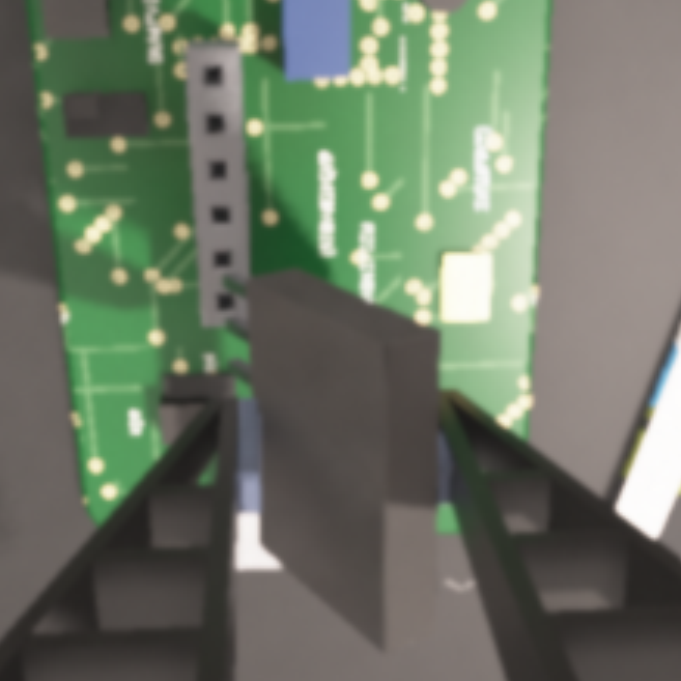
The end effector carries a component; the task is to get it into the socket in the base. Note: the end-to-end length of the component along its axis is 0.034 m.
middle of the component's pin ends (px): (234, 385)
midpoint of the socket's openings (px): (219, 193)
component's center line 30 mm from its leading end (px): (386, 483)
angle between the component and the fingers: 30°
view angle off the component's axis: 34°
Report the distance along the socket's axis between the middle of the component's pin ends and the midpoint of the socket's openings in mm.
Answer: Can't tell exactly when looking along the axis: probably 0 to 10 mm. A side view would help.
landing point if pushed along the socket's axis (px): (235, 375)
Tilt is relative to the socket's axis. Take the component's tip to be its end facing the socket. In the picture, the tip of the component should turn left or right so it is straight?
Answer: right
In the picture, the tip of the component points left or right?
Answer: left
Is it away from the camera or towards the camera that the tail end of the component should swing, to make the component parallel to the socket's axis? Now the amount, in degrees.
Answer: away, 4°
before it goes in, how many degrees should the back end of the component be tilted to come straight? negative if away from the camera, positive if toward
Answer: -4°
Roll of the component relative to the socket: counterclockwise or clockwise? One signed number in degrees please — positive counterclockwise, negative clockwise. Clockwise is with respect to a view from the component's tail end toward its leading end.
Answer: 0
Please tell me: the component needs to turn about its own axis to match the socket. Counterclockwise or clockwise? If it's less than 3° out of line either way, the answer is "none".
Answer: none
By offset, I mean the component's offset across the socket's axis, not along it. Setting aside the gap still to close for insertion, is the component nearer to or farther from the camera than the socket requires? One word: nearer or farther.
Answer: farther
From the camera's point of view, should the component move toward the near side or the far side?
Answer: Toward the near side.
